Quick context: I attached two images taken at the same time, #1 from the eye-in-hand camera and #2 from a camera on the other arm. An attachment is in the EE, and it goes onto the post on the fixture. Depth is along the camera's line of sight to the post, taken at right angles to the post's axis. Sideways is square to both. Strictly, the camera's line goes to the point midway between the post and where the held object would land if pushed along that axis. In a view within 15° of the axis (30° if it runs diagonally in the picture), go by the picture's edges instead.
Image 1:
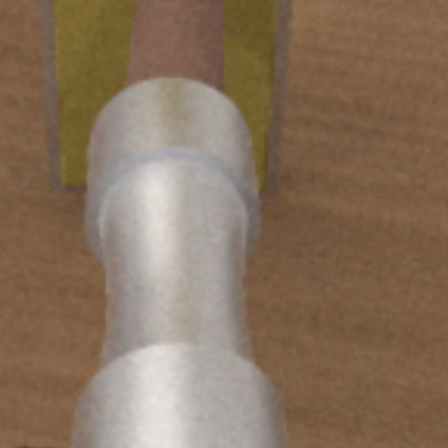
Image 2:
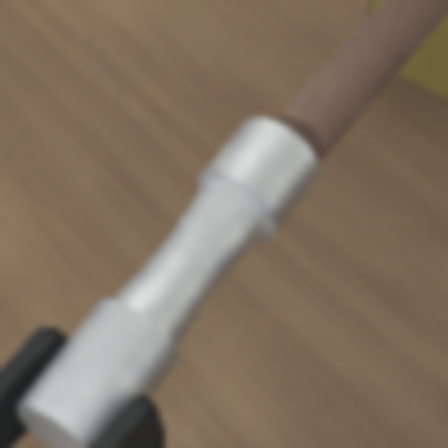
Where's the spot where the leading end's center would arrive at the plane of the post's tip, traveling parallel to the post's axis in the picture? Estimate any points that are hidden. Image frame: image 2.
(300, 128)
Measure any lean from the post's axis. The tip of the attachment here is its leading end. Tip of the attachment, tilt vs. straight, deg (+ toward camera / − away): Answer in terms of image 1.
-2°
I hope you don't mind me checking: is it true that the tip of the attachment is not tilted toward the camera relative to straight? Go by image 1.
Yes
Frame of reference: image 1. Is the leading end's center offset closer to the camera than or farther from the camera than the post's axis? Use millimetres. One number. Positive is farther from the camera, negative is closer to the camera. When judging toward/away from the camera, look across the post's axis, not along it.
-2.9
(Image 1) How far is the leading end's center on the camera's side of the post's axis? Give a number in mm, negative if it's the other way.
2.9
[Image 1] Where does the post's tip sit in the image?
(171, 142)
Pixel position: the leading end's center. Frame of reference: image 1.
(170, 149)
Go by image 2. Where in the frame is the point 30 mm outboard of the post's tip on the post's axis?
(204, 251)
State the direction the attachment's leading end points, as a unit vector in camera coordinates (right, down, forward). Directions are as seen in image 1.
[-0.09, -0.60, 0.80]
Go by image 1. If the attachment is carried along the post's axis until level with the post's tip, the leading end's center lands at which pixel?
(172, 120)
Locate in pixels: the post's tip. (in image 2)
(301, 138)
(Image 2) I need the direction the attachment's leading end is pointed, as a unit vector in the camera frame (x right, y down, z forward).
[0.48, -0.75, 0.45]
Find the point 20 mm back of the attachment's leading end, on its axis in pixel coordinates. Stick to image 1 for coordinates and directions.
(174, 254)
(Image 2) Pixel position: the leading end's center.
(280, 151)
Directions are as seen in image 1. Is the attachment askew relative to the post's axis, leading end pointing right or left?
left
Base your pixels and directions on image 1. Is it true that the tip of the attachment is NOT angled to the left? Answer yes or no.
no
